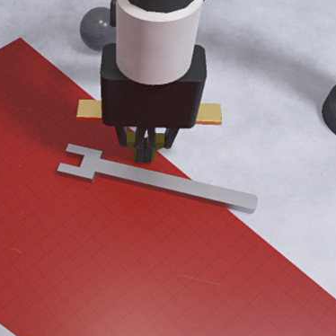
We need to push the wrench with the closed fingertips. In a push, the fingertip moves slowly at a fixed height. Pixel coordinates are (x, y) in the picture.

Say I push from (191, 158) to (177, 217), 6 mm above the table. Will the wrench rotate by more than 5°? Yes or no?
Yes
